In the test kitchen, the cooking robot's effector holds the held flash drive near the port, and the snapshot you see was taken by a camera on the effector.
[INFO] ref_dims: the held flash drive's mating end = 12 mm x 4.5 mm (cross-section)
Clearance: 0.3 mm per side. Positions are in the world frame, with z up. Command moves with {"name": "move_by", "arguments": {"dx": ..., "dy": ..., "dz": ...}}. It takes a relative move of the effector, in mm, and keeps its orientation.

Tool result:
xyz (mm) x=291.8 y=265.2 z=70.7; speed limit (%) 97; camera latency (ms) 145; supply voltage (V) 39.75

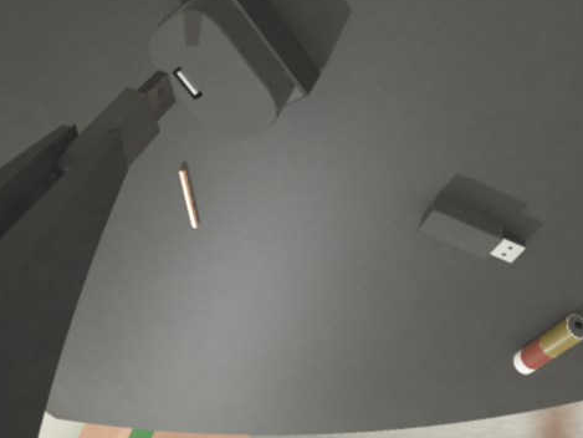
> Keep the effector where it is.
{"name": "move_by", "arguments": {"dx": 0.0, "dy": 0.0, "dz": 0.0}}
